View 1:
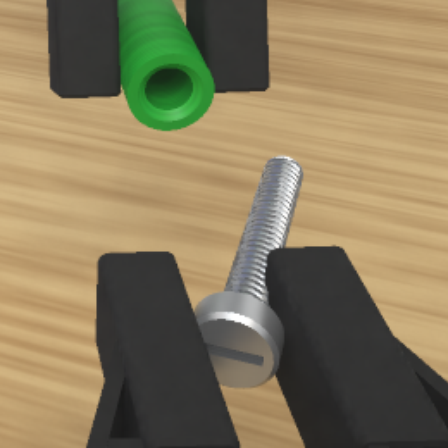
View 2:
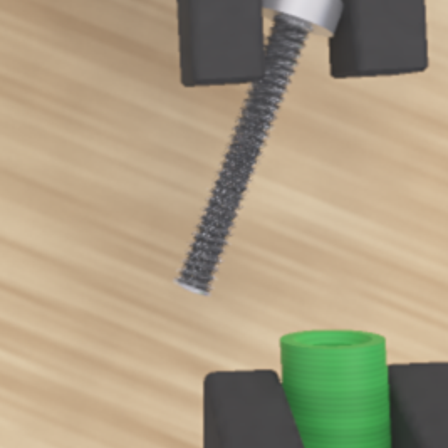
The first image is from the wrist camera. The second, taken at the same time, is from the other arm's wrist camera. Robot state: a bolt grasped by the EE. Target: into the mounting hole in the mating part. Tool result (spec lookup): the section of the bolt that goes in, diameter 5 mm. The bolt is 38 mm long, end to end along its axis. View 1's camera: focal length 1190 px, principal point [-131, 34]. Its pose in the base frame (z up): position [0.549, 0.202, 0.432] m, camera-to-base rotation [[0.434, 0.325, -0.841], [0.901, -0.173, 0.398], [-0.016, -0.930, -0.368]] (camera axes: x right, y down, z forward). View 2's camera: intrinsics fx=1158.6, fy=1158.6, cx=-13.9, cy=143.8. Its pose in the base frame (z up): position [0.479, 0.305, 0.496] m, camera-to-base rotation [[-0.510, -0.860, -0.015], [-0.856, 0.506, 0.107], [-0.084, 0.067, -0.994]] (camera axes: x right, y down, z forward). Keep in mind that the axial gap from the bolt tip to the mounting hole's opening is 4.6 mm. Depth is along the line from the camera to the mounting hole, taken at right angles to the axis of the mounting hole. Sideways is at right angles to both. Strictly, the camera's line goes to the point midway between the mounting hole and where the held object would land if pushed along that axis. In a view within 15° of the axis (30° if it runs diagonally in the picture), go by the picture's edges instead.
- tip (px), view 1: [283, 171]
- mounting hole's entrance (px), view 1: [170, 92]
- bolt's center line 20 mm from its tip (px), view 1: [258, 258]
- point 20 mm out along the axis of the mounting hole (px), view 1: [206, 173]
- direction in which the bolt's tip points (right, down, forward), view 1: [0.43, -0.40, 0.81]
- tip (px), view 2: [191, 289]
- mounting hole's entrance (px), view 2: [331, 338]
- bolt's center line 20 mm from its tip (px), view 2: [251, 130]
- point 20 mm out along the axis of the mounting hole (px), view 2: [322, 155]
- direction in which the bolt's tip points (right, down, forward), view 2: [-0.35, 0.94, 0.03]
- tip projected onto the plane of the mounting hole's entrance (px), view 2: [193, 328]
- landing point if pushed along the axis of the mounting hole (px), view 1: [273, 153]
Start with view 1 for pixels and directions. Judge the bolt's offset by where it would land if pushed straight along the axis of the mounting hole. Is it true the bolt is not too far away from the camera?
No
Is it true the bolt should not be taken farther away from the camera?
Yes
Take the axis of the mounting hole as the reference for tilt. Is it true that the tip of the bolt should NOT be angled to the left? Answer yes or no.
no
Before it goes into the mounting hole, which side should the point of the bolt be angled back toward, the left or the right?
It should be angled back toward the left.
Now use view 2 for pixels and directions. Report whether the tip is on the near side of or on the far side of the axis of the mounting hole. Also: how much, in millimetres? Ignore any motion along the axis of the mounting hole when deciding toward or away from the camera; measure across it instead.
far side, 7.0 mm
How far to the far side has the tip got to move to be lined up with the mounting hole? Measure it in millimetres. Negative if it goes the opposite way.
-7.0
